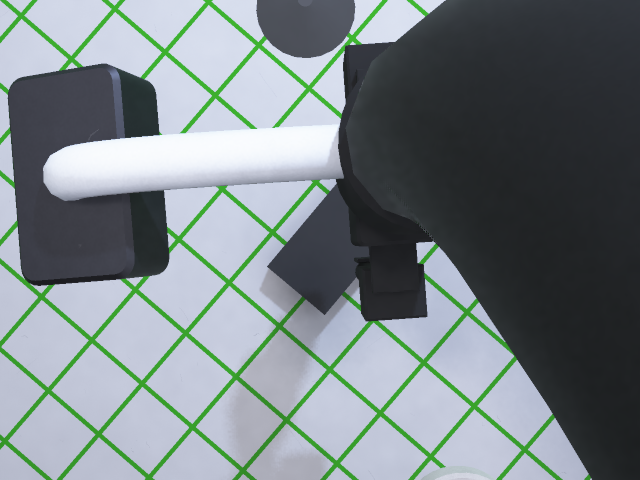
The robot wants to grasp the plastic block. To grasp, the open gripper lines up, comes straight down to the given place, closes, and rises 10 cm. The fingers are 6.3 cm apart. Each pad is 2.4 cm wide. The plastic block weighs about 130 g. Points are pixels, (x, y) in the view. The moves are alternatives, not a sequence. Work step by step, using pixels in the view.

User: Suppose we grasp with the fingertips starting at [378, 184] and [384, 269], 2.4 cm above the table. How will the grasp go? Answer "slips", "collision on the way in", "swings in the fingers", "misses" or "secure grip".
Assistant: Way in: clear.
The fingers overlap it by 0.7 cm from their tips.
They meet a corner or a slope.
That's too steep for friction to hold.
Answer: slips

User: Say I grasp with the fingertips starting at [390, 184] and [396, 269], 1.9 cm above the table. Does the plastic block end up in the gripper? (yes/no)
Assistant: Way in: clear.
The fingers overlap it by 1.2 cm from their tips.
They meet a corner or a slope.
That's too steep for friction to hold.
Answer: no

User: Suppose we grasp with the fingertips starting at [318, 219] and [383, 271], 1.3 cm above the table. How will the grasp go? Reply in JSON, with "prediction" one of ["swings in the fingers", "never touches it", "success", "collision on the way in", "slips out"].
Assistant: Way in: a finger hits the plastic block at [306, 229].
Answer: {"prediction": "collision on the way in"}

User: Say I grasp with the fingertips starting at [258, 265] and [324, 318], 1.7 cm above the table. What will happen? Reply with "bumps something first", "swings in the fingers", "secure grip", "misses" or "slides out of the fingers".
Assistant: Way in: clear.
The fingers overlap it by 1.3 cm from their tips.
Width at the pads: 5.4 cm
Once gripped, the pads press on it head-on.
Weight: about 130 g
Center of mass: [333, 245], 4.1 cm horizontally from the middle of where it's gripped
The pads can hold that.
Answer: secure grip

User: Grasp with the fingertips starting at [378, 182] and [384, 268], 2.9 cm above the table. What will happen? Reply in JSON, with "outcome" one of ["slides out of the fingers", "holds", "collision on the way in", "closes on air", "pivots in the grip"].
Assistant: Way in: clear.
The fingers overlap it by 0.2 cm from their tips.
They meet a corner or a slope.
That's too steep for friction to hold.
Answer: {"outcome": "slides out of the fingers"}
